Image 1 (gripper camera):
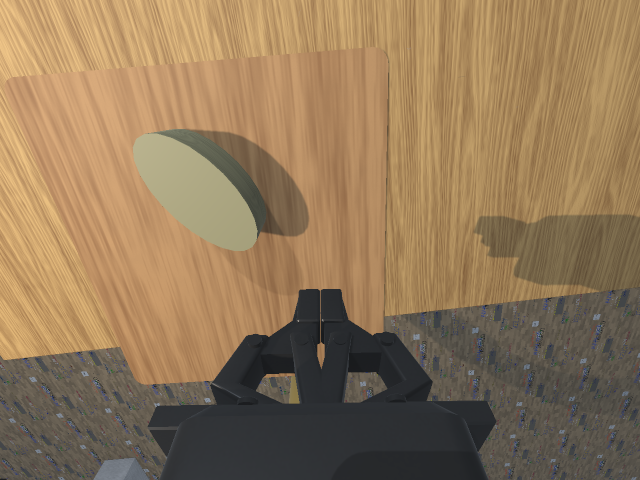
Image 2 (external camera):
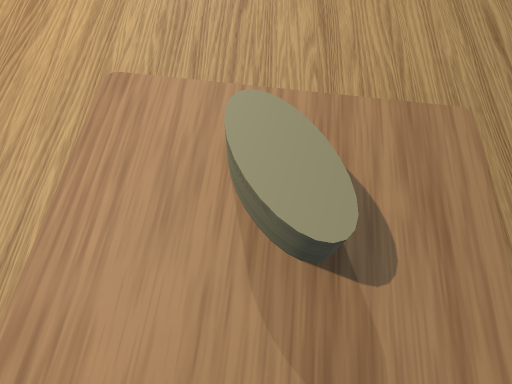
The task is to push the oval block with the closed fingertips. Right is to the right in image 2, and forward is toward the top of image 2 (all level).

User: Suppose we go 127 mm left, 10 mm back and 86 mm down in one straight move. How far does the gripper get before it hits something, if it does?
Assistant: All the way
